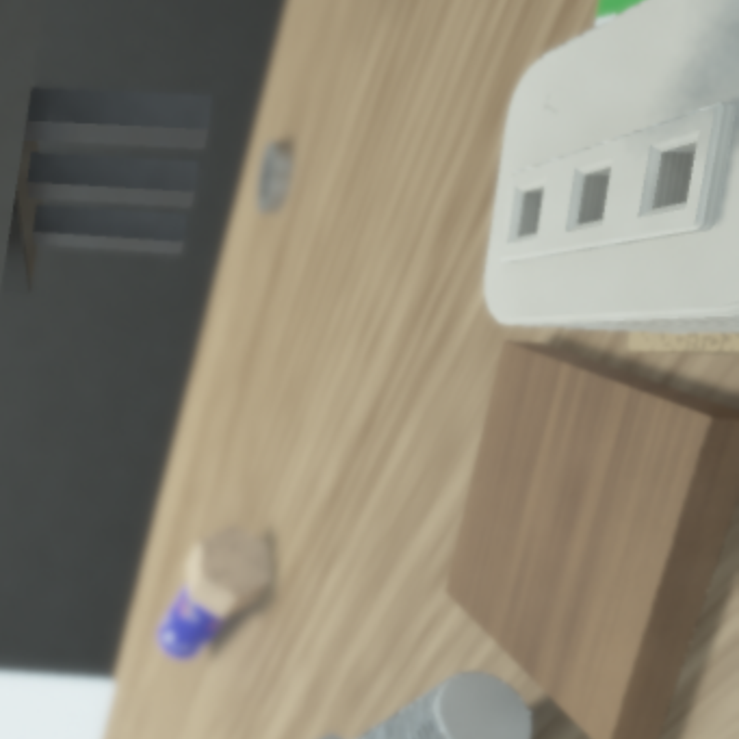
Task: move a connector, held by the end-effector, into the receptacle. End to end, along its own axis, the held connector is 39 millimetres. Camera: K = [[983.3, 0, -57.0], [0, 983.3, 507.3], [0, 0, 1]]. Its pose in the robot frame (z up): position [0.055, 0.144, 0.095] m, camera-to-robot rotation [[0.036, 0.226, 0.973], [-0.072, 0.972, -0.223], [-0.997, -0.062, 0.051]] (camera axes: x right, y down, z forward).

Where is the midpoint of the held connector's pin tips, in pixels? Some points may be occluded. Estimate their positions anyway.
(195, 184)
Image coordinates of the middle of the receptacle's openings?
(588, 195)
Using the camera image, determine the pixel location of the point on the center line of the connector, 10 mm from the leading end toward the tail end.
(102, 179)
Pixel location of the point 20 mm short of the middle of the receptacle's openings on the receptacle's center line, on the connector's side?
(385, 186)
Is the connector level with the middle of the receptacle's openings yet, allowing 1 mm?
No
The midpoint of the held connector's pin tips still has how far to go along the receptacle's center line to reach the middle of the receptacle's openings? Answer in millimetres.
38.1 mm
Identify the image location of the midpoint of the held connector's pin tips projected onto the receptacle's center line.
(205, 178)
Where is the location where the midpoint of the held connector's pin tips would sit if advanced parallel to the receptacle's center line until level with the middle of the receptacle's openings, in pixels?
(557, 201)
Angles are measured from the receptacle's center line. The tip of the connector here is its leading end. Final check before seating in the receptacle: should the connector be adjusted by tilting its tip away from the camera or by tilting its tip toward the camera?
It should be adjusted by tilting its tip 7° away from the camera.
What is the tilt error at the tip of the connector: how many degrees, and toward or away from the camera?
7° toward the camera
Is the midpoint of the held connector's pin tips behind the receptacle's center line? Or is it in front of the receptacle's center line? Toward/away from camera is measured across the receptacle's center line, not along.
Behind
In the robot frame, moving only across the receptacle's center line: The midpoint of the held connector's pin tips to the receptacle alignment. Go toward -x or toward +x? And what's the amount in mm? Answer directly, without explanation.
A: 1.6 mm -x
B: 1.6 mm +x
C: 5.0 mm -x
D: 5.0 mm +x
C
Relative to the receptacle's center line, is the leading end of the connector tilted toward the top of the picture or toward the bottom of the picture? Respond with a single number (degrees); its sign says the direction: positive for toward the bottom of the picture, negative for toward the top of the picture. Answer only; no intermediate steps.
1
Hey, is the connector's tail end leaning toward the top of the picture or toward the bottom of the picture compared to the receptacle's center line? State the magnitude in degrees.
1 degree up
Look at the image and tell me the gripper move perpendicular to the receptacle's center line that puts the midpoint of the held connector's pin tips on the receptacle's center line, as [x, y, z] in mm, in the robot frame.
[-5.0, 2.3, 0.0]
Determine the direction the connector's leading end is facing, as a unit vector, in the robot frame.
[-0.10, 0.07, -0.99]
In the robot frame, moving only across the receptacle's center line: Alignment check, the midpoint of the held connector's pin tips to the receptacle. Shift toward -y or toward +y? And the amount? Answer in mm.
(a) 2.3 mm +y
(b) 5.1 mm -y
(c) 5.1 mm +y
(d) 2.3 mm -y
a
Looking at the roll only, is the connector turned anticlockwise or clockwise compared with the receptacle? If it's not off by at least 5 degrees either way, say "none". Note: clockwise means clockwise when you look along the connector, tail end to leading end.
Anticlockwise
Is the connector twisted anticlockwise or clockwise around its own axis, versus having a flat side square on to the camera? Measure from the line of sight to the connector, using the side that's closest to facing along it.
Anticlockwise
